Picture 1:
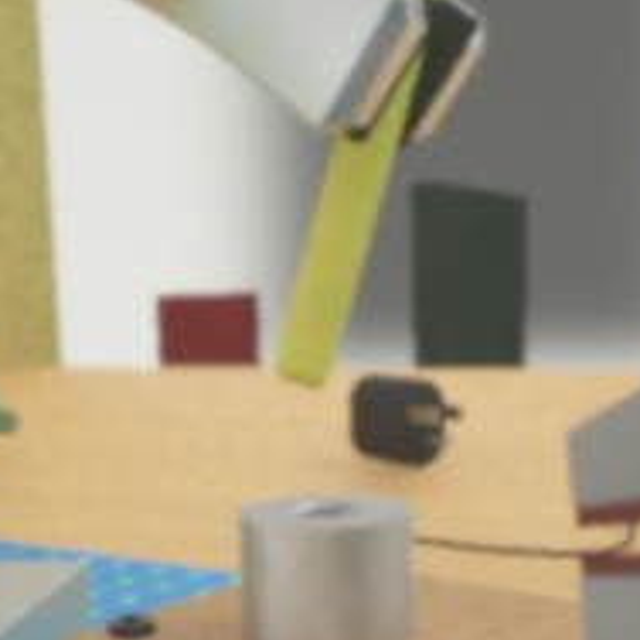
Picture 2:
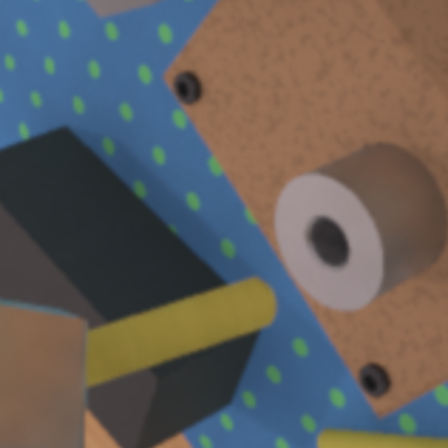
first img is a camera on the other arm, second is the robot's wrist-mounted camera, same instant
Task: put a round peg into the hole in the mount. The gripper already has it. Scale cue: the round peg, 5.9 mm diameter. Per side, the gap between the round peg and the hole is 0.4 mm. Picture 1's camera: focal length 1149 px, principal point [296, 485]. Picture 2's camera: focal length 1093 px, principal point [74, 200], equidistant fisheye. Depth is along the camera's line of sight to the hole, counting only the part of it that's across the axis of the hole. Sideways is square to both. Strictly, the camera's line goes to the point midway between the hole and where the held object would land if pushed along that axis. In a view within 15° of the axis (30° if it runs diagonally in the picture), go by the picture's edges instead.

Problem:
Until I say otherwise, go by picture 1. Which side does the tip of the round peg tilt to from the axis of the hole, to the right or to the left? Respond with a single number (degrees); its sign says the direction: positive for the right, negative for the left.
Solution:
-18
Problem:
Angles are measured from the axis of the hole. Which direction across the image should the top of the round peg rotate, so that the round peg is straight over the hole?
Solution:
Left
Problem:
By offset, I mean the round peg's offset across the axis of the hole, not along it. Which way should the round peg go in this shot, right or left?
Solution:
It should go right.
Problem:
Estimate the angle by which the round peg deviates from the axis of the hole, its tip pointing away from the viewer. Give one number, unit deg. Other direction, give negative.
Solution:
-5
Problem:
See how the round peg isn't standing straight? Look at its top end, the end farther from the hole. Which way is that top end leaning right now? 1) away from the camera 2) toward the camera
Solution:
1
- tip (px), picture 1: [297, 384]
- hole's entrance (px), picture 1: [325, 509]
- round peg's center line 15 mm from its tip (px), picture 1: [338, 241]
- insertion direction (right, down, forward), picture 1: [0.03, 0.98, 0.18]
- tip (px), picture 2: [269, 298]
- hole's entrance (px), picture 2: [327, 243]
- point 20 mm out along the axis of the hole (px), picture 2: [210, 304]
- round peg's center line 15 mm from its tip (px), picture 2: [151, 338]
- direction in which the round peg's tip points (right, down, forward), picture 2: [0.94, -0.27, 0.22]
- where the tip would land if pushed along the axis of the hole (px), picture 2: [341, 259]
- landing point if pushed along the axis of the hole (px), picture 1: [301, 508]
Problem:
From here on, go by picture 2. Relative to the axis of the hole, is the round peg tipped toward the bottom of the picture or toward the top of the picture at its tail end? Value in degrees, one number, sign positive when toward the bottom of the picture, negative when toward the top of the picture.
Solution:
-8
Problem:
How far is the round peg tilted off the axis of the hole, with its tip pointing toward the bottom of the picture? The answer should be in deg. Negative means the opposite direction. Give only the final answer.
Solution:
8
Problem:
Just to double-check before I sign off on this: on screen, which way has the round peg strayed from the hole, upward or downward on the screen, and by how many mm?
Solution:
Downward, 2.5 mm
